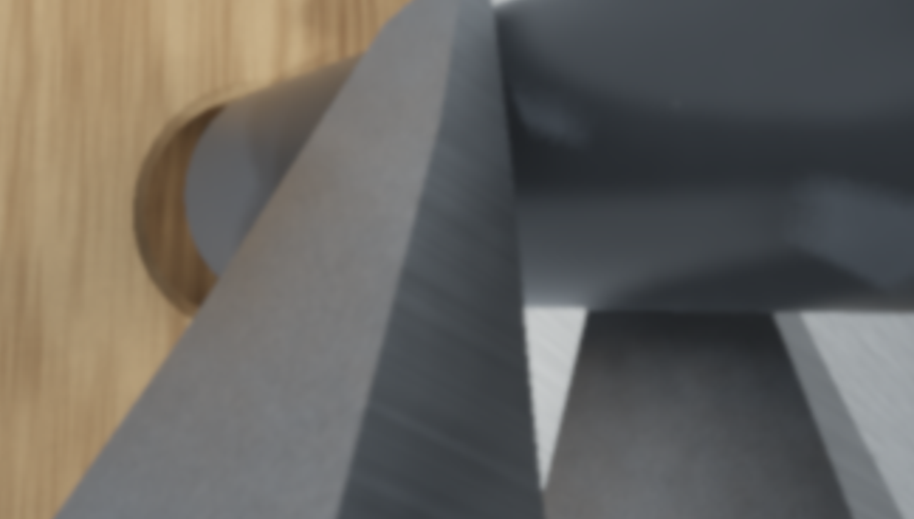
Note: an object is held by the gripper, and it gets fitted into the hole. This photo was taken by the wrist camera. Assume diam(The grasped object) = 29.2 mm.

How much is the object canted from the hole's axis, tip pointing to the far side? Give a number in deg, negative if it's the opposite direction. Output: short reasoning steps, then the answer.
Tip at (297, 191)
50 mm back along its center line: (517, 154)
If it were straight, that would be at (500, 152)
The difference has a component of 16.9 px to the far side
At about 8.64 px/mm, that's 16.9 / 8.64 = 2.0 mm
Its tail end leans asin(2.0 / 50) = 2° that way, so its tip points to the near side
Final answer: -2

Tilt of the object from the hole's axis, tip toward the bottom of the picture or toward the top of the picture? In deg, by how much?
0 degrees

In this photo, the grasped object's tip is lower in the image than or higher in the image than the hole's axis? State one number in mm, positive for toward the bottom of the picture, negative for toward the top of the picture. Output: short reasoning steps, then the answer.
Tip at (297, 191), hole at (268, 204)
Gap along the axis ≈ 10.3 mm
Pushed straight in, it lands at (269, 196)
Its miss has a component of 7.5 px toward the top of the picture
Scale that way ≈ 7.15 px/mm
Offset = 7.5 / 7.15 = 1.0 mm
Final answer: -1.0
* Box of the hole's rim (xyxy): [149, 93, 372, 321]
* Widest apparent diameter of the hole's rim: 231 px
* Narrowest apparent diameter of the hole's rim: 220 px
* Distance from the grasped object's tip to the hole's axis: 1.1 mm
